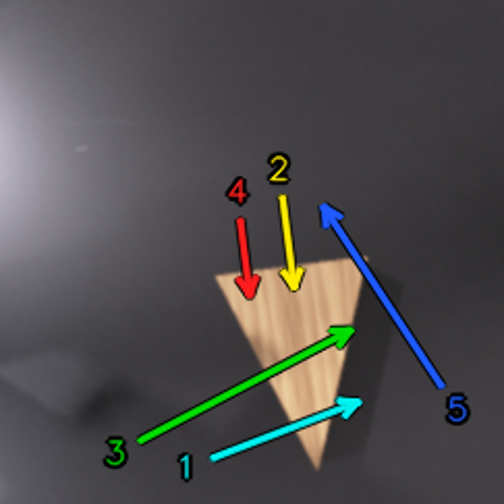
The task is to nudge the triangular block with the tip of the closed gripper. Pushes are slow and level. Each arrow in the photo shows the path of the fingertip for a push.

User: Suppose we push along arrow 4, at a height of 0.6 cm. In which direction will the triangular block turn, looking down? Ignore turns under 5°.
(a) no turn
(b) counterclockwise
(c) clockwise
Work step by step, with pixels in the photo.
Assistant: The push goes from (240, 220) to (249, 295).
In the photo, it goes mostly down.
The center of mass is at (301, 335).
The push's line passes left of the center of mass.
Pushing down, left of the center of mass, turns it counterclockwise.
Answer: b
